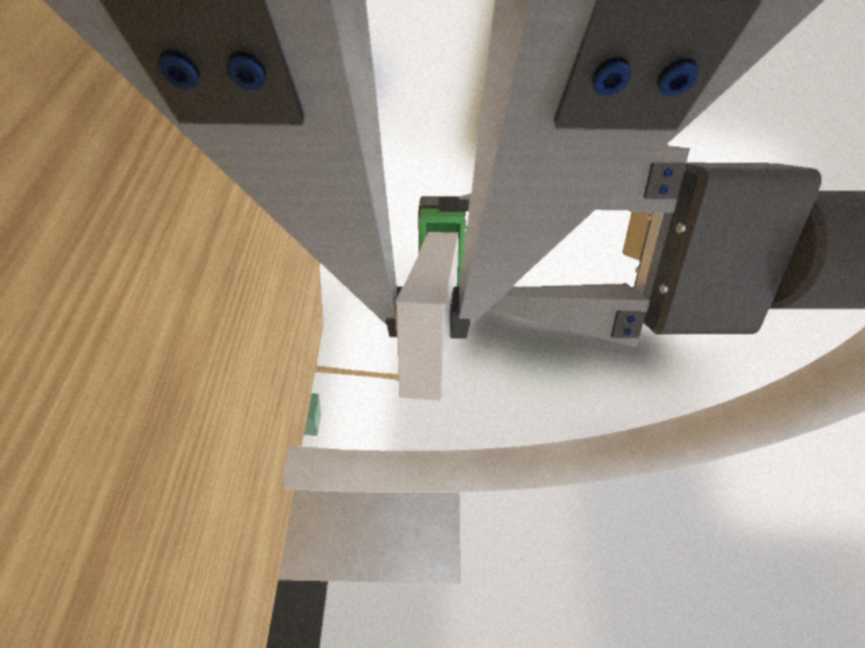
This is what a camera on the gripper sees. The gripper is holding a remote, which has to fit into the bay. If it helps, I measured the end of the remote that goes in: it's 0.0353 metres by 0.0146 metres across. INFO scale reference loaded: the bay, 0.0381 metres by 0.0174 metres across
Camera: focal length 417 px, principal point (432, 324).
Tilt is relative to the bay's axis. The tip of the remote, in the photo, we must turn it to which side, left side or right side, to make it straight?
left
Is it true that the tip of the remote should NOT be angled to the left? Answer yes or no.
no
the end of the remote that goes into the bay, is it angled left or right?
right
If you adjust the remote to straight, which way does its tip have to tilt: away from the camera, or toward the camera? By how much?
Toward the camera, 2 degrees
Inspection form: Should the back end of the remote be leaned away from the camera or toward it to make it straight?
The back end should be leaned 2° away from the camera.
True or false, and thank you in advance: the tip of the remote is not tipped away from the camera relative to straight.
False
